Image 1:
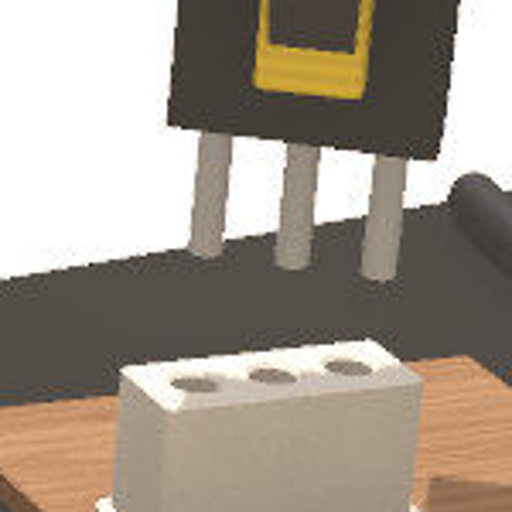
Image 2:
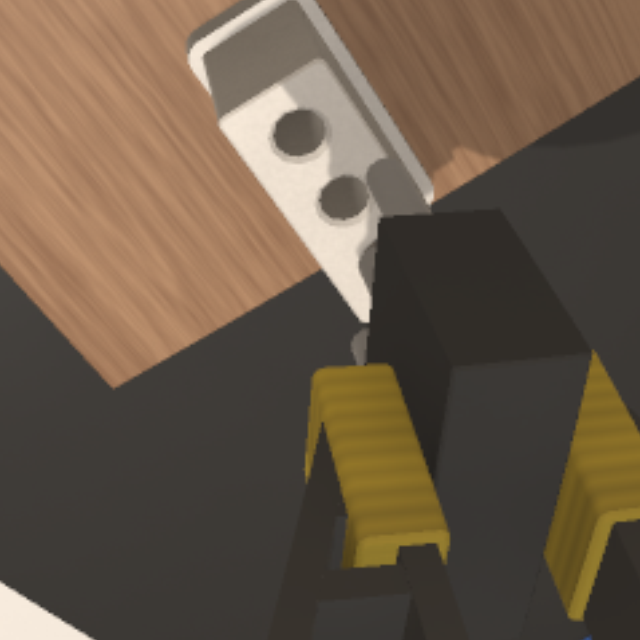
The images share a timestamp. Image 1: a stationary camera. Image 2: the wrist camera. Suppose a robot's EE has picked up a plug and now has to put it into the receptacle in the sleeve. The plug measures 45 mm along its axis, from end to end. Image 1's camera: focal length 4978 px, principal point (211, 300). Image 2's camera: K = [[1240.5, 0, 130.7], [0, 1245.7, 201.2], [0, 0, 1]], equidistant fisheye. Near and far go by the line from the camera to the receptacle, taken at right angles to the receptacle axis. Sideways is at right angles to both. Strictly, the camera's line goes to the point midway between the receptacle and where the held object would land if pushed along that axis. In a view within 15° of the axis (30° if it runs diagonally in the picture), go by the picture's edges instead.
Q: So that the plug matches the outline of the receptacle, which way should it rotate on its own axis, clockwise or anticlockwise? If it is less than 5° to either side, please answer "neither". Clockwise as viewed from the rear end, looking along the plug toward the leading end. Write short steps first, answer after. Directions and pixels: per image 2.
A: Across its leading end, its midline runs from (360, 263) to (394, 261)
Matched to the receptacle, that would run from (362, 271) to (392, 253)
So it's rolled about 33° clockwise
Answer: Anticlockwise
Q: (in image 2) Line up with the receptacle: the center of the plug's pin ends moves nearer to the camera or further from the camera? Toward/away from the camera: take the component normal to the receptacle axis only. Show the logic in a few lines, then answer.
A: Image 2: leading end at (377, 262), receptacle at (345, 200)
Image 1: leading end at (291, 262), receptacle at (273, 373)
Let g be the gap along the axis, d the offset away from image 2's camera, and s the offset to the right in image 2
s ≈ 0.9 mm
In image 2 it looks 8.4 mm out along the axis: 0.54 g + 0.84 d = 8.4
In image 1 it looks 15.3 mm out along the axis: 0.93 g - 0.11 d - 0.35 s = 15.3
Solving: g = 16.7 mm, d = -0.7 mm
Answer: Further
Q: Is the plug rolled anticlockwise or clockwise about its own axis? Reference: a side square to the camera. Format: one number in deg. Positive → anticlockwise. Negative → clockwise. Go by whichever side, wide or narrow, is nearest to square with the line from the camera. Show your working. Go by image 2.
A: Across its leading end, its midline runs from (360, 263) to (394, 261)
Square to the camera, that would run from (361, 270) to (393, 255)
So it's rolled about 25° clockwise
Answer: -25
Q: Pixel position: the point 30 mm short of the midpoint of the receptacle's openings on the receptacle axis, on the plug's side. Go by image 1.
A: (291, 169)
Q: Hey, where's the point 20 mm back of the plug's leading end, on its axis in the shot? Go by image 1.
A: (306, 126)
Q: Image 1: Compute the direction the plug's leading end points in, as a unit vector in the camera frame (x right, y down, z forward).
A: [-0.09, 0.92, 0.39]
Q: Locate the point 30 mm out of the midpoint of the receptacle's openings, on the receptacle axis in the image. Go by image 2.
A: (396, 335)
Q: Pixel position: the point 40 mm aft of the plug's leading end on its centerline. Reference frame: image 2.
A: (476, 483)
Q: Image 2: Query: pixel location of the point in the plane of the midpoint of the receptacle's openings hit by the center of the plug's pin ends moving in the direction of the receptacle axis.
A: (349, 193)
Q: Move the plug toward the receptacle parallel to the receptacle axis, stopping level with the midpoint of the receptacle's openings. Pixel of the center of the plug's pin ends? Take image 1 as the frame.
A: (281, 375)
